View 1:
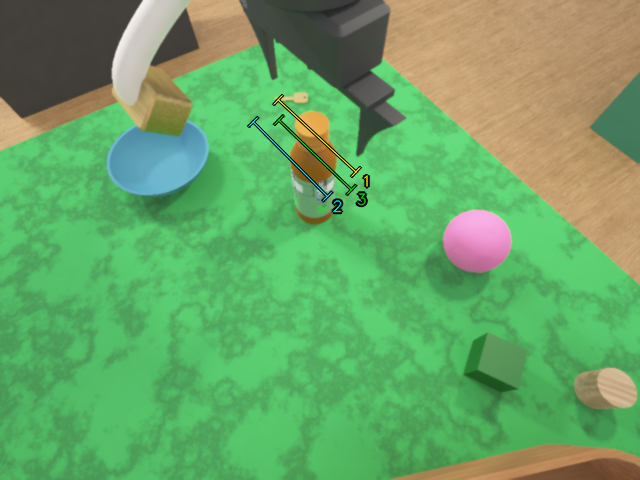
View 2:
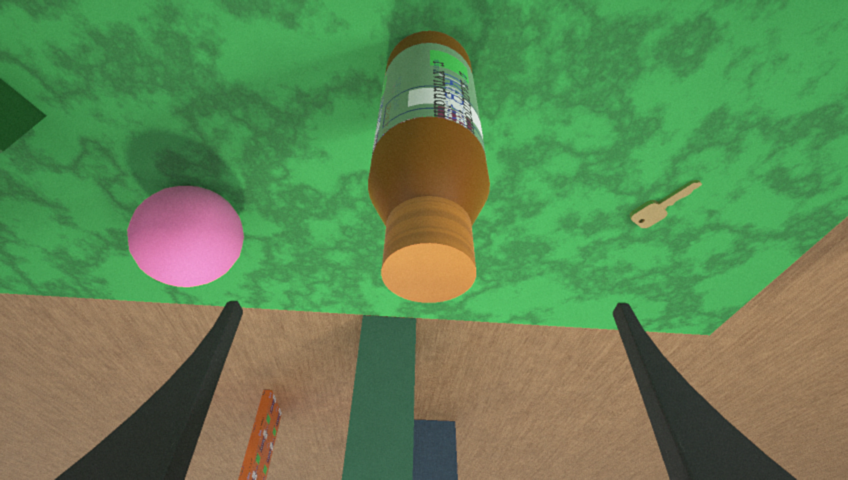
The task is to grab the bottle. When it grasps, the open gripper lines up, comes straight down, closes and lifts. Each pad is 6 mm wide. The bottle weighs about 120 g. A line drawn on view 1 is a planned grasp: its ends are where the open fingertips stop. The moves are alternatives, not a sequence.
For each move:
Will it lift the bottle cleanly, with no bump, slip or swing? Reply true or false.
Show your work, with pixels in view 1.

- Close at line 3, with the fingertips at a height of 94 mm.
Open fingertips: (278, 120) and (351, 189)
Way in: clear.
The fingers overlap it by 36 mm from their tips.
Width at the pads: 40 mm
Once gripped, the pads press on it about 25° from head-on.
Weight: about 120 g
Center of mass: (314, 177), 0 mm horizontally from the middle of where it's gripped
The pads can hold that.
Answer: true

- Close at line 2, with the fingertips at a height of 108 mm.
Open fingertips: (253, 121) and (327, 196)
Way in: clear.
Between the pads: nothing. They close 10 mm to the side of it.
Answer: false
